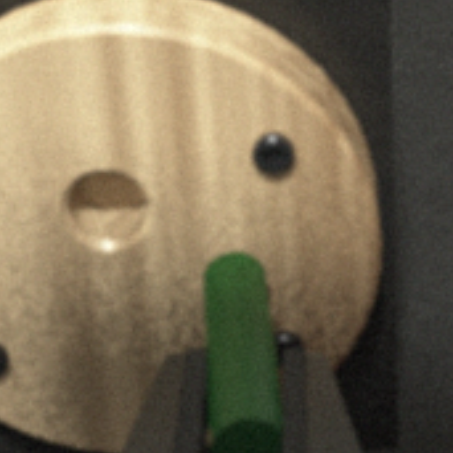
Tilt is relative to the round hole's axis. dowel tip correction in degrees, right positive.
5
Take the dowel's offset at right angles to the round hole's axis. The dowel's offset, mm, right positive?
16 mm
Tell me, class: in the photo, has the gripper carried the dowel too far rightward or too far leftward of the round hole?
It has carried it too far rightward.
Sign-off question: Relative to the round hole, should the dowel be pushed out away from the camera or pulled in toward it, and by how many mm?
In toward the camera, 6 mm
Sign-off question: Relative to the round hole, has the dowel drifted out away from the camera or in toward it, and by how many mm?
Out away from the camera, 6 mm
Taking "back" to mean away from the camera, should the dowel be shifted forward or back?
forward
